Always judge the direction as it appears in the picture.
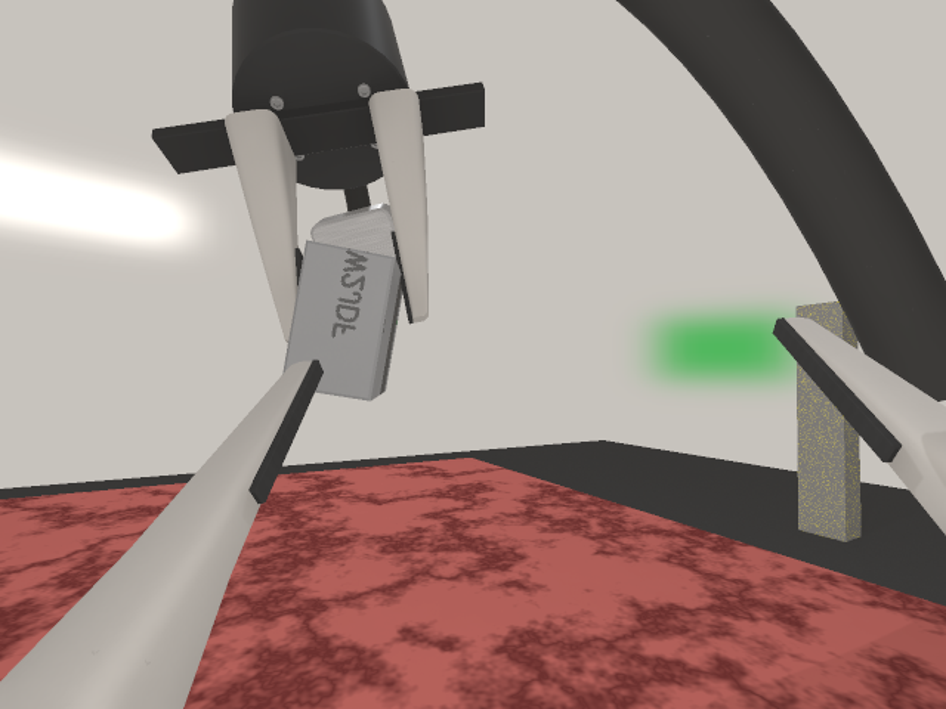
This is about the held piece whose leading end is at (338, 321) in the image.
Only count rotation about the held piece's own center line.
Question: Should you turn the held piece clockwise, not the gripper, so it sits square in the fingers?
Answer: No
